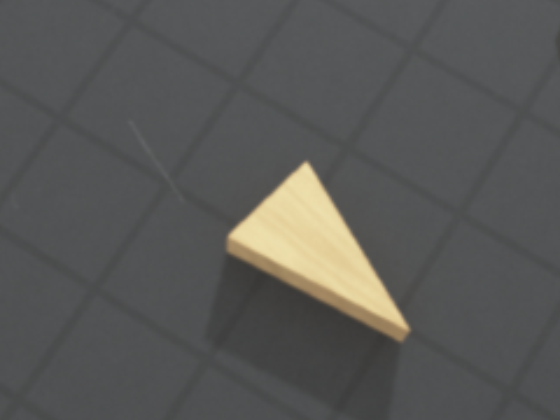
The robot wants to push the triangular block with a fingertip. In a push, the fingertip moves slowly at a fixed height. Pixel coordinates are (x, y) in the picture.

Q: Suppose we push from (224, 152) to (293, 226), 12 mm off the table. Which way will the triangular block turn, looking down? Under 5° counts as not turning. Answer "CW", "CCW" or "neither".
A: neither
